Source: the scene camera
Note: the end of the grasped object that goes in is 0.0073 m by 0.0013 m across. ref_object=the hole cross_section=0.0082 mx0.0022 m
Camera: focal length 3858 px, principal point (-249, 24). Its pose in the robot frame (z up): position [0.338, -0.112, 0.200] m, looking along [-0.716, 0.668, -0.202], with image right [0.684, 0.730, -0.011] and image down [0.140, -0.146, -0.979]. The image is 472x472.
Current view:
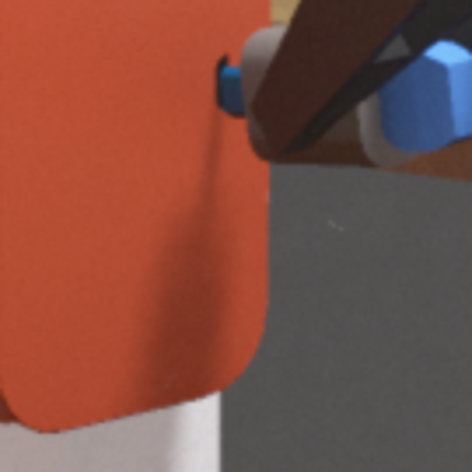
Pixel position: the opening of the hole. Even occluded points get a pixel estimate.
(221, 83)

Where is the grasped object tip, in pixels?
(225, 92)

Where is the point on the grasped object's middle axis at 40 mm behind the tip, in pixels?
(450, 97)

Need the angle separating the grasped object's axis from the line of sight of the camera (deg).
46°

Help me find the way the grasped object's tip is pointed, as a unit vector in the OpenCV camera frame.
[-0.63, 0.00, 0.78]

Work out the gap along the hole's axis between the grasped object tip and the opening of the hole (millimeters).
0.7 mm

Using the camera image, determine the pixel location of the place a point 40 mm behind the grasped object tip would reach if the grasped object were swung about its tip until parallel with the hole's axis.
(433, 147)

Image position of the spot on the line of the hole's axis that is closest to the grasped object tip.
(225, 83)

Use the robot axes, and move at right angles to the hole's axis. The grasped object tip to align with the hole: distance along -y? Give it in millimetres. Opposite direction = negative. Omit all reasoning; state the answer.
0.0

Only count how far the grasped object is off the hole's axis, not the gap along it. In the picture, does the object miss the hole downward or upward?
It misses downward in the picture.

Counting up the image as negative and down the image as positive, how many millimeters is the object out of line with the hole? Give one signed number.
+1.2 mm

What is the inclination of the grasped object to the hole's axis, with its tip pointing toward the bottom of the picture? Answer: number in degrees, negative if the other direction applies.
10

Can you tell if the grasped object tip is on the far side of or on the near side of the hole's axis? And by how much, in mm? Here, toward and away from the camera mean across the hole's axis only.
Far side, 0.4 mm

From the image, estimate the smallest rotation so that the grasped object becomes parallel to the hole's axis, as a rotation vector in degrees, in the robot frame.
[1, 8, -5]

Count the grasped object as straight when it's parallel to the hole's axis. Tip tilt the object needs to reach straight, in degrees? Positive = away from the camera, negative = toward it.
+2°

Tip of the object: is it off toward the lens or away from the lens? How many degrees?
Toward the lens, 2°

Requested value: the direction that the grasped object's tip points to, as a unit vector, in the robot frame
[-0.99, 0.06, -0.15]
